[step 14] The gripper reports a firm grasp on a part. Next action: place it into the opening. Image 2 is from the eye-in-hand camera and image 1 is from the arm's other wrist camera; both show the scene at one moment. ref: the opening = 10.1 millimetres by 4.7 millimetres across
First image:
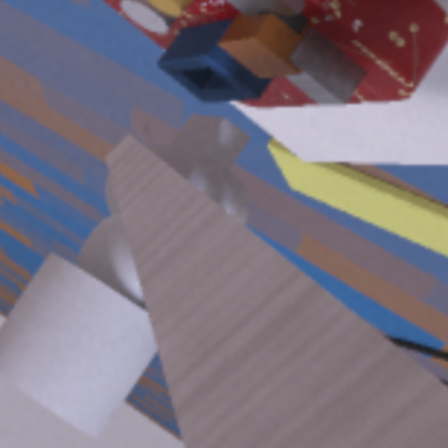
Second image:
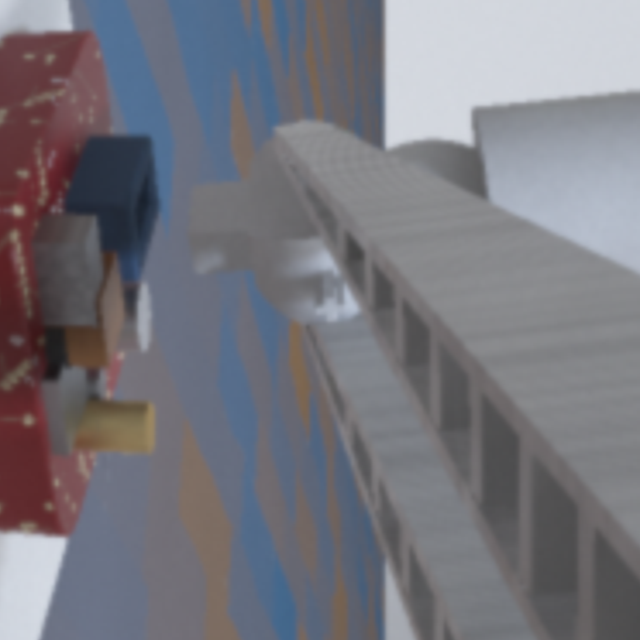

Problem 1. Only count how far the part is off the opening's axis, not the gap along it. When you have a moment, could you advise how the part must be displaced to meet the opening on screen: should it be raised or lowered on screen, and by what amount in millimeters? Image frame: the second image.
Raised, 2.2 mm
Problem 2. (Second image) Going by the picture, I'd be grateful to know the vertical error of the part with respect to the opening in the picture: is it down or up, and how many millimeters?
Down, 2.2 mm
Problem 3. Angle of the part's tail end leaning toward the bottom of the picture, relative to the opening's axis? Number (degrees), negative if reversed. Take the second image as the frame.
-5
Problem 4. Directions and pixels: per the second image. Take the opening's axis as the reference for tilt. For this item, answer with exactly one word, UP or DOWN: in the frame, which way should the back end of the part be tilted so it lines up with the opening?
DOWN
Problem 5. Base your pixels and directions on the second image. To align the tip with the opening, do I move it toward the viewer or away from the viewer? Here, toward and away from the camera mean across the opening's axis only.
Away
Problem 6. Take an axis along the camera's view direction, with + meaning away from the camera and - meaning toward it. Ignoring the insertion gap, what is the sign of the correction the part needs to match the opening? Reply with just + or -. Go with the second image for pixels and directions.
+
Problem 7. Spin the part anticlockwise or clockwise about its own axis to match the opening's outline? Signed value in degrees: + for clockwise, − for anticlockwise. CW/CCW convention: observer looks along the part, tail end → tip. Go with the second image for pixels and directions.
0
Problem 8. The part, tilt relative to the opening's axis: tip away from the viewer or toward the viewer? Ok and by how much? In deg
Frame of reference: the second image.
2 degrees toward
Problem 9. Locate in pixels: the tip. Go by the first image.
x=220, y=124
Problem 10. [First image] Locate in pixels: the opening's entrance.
x=204, y=82
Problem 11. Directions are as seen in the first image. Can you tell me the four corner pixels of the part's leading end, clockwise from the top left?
x=192, y=114, x=224, y=117, x=250, y=135, x=216, y=131
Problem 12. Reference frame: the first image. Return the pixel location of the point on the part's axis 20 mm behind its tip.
x=137, y=248
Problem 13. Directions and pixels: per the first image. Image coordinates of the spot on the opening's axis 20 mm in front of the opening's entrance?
x=123, y=195
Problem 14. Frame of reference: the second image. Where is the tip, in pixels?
x=193, y=228
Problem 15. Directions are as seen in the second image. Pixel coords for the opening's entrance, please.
x=146, y=206
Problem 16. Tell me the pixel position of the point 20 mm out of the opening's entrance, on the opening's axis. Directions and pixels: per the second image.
x=346, y=207
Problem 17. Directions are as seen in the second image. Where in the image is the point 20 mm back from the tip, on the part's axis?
x=407, y=210
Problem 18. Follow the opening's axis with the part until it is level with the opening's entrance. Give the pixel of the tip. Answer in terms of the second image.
x=131, y=228
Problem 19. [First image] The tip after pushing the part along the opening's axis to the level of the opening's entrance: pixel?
x=245, y=88
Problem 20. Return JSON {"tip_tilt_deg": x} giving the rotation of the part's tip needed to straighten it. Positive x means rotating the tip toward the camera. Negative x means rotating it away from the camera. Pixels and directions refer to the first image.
{"tip_tilt_deg": -6}
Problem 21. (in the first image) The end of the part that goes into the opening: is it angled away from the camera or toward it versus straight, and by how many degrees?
Toward the camera, 6°
